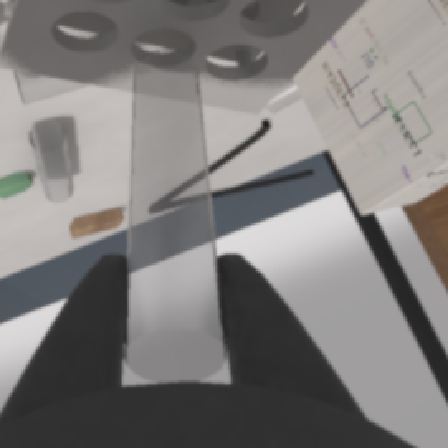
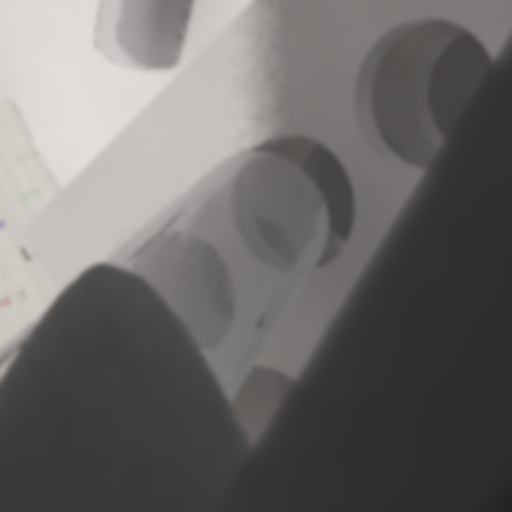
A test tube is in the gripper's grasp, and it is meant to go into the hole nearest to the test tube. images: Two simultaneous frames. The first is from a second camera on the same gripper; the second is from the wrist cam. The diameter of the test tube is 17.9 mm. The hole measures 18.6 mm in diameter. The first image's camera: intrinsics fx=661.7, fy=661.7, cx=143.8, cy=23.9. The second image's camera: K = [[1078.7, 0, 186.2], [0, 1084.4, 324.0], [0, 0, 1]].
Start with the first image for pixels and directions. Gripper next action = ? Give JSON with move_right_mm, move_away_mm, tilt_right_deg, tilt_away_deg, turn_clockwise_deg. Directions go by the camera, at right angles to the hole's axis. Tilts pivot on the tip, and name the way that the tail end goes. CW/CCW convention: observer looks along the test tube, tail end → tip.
{"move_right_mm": -0.5, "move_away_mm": 0.8, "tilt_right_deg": 0, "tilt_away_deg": 18, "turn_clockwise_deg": 0}
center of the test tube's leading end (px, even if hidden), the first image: (166, 73)
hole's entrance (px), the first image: (163, 48)
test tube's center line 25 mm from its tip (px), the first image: (168, 136)
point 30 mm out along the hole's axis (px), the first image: (167, 143)
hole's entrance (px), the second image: (291, 205)
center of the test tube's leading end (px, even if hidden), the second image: (260, 219)
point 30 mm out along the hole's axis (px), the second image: (162, 235)
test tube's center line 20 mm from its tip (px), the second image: (217, 270)
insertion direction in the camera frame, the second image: [0.56, -0.20, 0.81]
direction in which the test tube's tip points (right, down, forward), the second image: [0.30, -0.36, 0.88]
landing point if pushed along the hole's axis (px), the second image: (294, 211)
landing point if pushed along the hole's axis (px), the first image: (165, 46)

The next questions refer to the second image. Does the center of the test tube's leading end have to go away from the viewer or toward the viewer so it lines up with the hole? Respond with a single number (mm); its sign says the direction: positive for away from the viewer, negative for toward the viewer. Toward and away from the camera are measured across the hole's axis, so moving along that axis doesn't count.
+0.2
